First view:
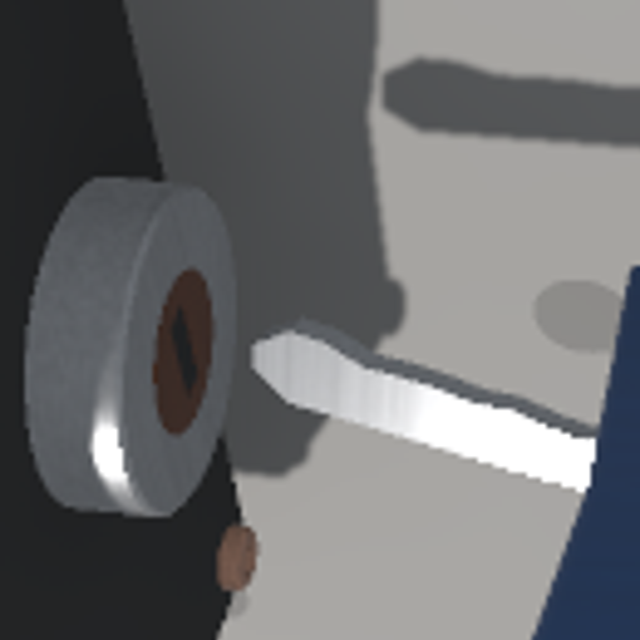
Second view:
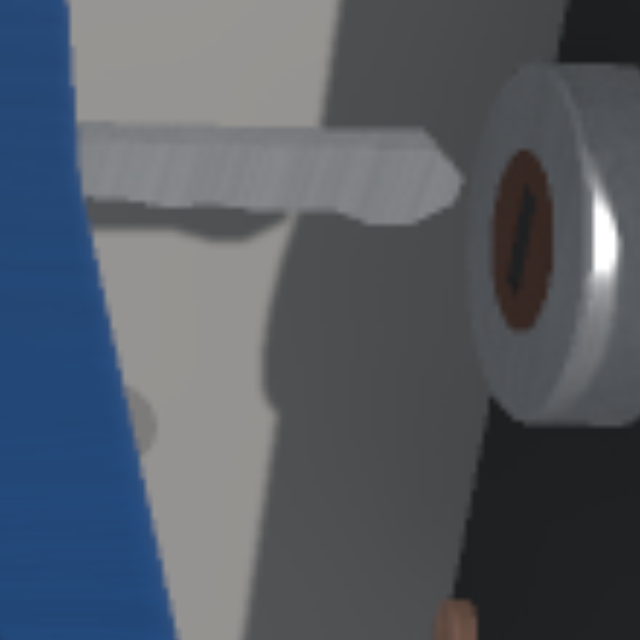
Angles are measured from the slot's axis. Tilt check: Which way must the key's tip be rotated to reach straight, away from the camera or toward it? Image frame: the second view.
The tip must be rotated 11° toward the camera.

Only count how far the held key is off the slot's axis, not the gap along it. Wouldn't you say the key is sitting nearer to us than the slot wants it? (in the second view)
No

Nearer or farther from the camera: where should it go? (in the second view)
nearer

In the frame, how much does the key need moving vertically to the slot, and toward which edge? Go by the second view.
4 mm, toward the bottom edge

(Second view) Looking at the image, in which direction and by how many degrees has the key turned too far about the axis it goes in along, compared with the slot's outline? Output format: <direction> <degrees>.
clockwise 12

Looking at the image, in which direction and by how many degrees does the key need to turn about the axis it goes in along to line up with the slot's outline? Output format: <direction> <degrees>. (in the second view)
counterclockwise 12
